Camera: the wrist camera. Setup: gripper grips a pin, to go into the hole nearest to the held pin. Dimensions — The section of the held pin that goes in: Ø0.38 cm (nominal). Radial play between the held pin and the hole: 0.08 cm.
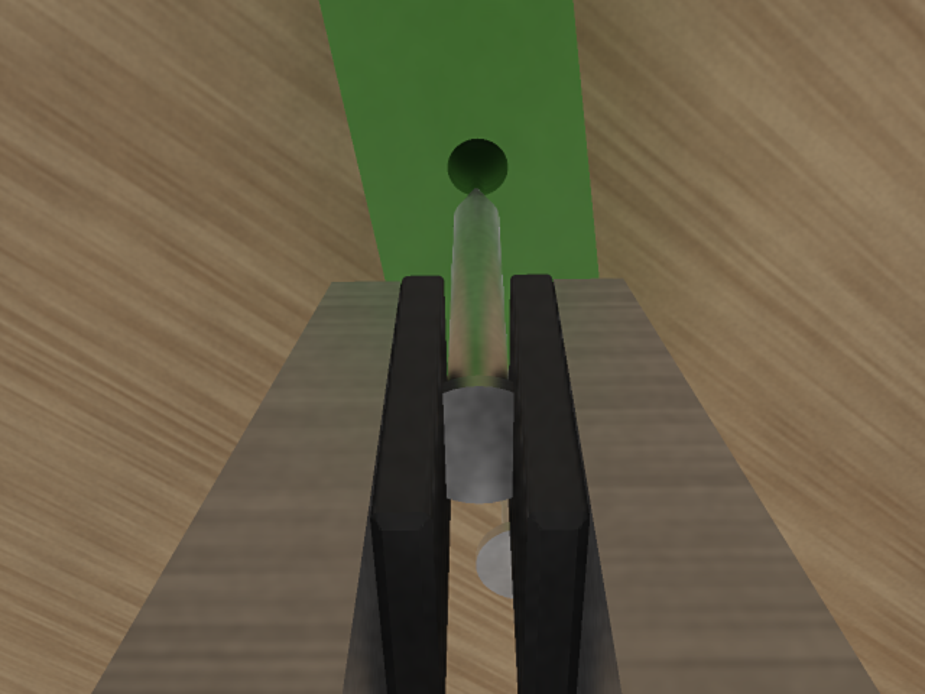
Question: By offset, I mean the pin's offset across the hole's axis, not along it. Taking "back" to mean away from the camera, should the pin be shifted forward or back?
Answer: forward

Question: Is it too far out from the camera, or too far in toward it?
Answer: Too far out from the camera, 1.5 mm.

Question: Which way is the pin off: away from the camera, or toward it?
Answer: away
